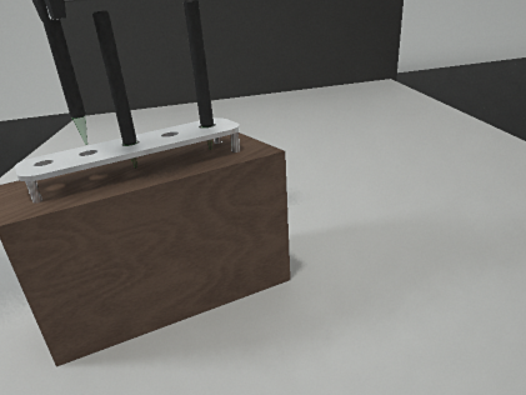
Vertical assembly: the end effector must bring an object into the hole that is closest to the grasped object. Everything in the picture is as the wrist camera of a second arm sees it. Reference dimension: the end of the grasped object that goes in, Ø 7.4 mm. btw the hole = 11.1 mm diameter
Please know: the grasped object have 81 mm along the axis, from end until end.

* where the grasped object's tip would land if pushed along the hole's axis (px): (88, 152)
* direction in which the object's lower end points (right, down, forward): [0.11, 0.84, 0.54]
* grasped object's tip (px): (86, 144)
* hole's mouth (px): (88, 152)
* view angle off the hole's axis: 76 degrees

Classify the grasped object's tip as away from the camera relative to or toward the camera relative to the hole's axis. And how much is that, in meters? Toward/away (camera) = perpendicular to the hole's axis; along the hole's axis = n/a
Unclear from this view: probably between 0.0080 m toward and 0.0050 m away. A closer look or another angle would help.
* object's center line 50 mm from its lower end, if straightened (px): (58, 44)

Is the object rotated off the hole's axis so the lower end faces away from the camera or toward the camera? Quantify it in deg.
0 degrees
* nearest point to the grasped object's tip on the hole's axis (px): (86, 144)
